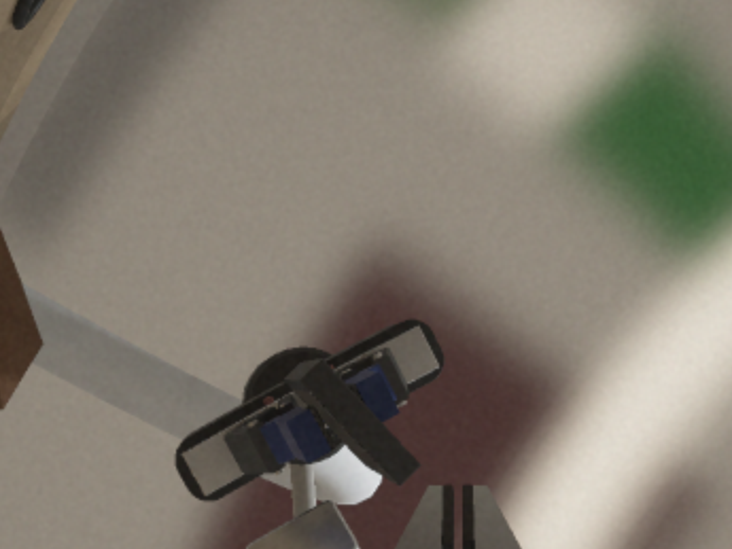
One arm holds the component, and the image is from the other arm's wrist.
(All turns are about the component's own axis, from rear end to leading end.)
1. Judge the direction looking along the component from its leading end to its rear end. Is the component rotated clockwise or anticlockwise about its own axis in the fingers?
Anticlockwise
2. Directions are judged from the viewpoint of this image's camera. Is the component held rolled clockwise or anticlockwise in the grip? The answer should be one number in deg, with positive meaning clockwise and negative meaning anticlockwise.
-15
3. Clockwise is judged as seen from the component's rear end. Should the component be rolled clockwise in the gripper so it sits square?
No
